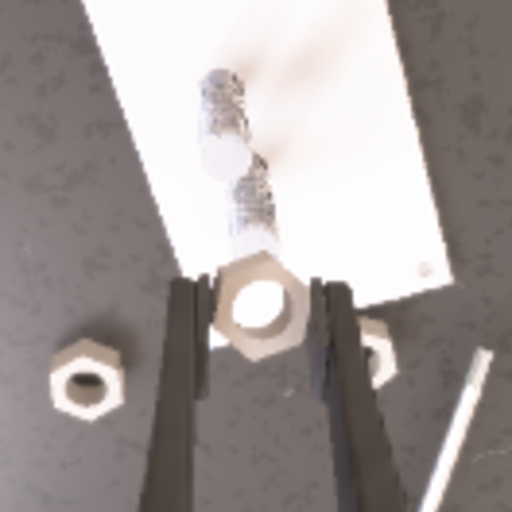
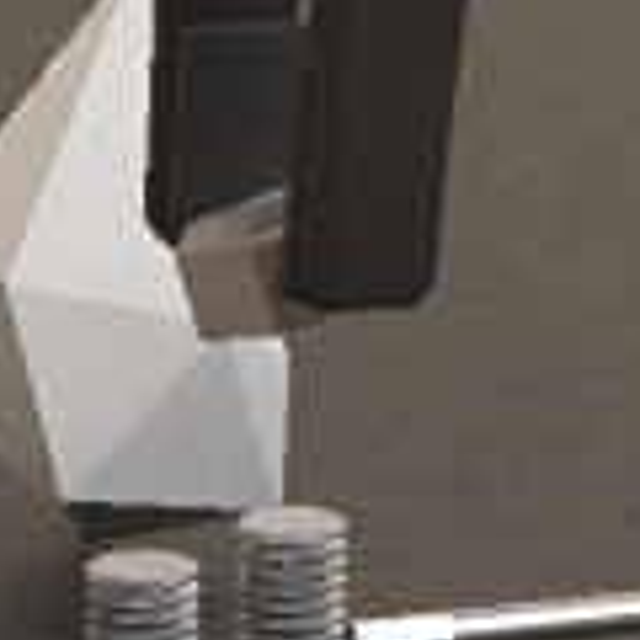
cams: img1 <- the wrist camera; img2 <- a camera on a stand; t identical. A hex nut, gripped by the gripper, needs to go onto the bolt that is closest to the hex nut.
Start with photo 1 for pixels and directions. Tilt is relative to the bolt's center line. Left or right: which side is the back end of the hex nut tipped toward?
Right

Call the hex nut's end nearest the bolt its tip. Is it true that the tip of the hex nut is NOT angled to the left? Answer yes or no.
no

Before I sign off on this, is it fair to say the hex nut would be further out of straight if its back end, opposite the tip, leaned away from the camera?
No

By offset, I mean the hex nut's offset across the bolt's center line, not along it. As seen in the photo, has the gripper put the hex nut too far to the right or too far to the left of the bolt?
It has put it too far to the left.

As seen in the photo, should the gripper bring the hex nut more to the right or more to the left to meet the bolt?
It should bring it more to the right.
